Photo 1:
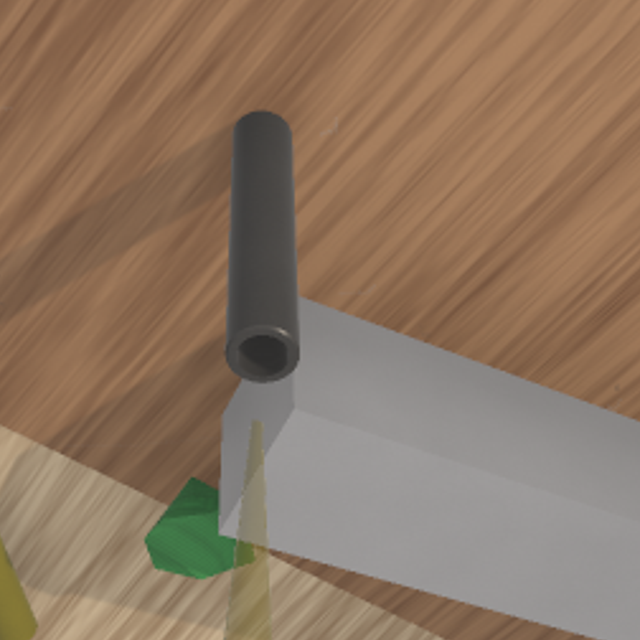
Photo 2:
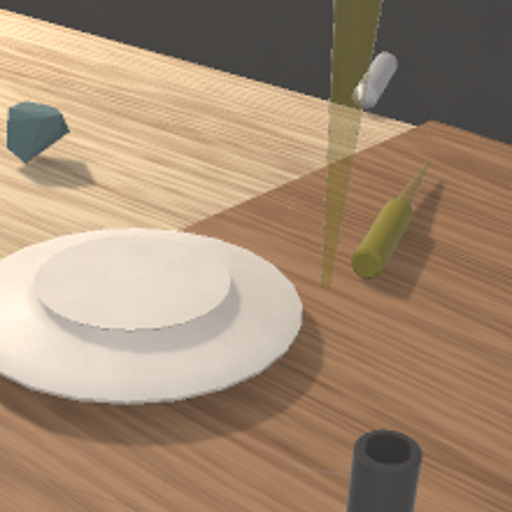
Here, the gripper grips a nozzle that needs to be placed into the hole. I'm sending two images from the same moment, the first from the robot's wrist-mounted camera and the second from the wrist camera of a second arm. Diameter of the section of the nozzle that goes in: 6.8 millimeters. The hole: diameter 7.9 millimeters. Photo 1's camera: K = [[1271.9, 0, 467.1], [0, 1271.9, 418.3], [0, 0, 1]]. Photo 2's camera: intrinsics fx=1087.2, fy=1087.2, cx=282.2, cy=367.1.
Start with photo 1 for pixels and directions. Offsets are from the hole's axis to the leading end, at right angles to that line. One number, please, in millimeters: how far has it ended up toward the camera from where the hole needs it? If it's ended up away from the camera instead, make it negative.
+12 mm

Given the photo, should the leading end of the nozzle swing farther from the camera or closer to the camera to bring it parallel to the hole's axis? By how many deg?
1 degree farther

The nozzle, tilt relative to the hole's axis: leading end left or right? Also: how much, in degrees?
1 degree right
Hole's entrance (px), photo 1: (262, 356)
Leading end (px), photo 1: (256, 423)
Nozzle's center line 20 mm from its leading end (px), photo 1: (252, 543)
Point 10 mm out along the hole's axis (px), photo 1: (262, 400)
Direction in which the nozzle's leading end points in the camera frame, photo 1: [-0.09, -0.68, 0.73]
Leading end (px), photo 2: (325, 287)
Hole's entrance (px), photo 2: (388, 449)
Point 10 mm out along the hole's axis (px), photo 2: (395, 397)
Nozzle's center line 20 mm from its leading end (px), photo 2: (340, 158)
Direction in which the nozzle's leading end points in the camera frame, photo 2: [-0.08, 0.82, 0.57]
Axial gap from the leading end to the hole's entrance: 0.029 m
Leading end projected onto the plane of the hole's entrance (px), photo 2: (311, 445)
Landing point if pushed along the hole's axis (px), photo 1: (257, 289)
